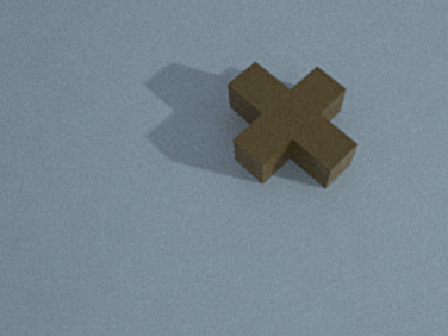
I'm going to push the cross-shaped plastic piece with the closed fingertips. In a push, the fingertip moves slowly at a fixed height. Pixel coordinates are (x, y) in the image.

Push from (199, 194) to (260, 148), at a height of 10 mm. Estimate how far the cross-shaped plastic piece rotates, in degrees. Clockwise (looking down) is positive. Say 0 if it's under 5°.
0
